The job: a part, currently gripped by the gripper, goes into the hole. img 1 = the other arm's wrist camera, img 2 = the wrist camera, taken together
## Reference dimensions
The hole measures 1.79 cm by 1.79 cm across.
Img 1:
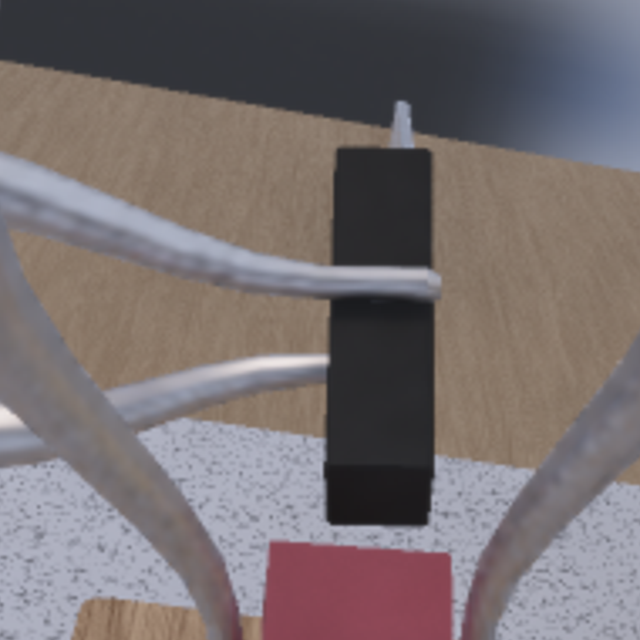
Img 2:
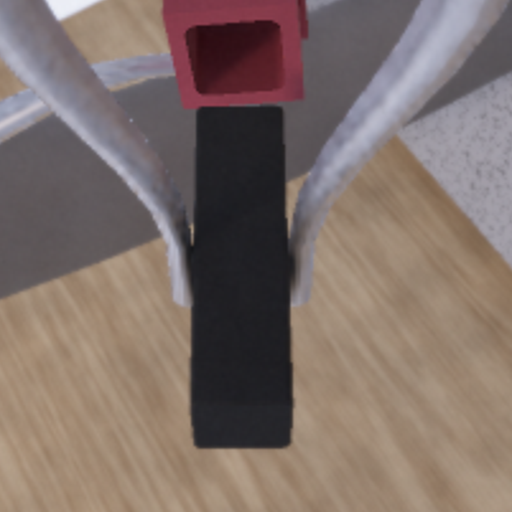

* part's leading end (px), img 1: (378, 498)
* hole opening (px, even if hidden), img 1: (351, 591)
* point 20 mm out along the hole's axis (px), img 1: (354, 473)
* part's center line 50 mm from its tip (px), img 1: (382, 235)
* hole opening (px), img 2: (236, 59)
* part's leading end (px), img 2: (240, 134)
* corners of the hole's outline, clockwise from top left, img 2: (182, 26), (279, 18), (286, 89), (197, 96)
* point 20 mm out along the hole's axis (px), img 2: (236, 137)
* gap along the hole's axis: 16.0 mm
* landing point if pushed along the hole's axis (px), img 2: (240, 72)
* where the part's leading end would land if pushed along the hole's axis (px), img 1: (376, 594)
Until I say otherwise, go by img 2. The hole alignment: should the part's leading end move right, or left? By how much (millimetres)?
left, 0.7 mm
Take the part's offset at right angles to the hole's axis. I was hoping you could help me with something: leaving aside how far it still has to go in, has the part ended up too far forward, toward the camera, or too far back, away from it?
back
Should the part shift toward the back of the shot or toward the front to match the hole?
Toward the front
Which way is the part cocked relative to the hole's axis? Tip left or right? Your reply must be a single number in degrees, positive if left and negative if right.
0
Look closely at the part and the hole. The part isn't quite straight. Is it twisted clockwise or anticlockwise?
clockwise
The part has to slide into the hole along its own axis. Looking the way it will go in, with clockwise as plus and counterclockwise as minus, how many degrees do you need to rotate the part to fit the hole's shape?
-6°
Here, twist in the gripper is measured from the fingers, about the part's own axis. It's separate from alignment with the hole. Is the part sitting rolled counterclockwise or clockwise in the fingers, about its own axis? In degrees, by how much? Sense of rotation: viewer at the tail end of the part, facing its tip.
0°
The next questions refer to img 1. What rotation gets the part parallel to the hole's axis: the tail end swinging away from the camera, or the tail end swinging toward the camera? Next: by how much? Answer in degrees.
0°
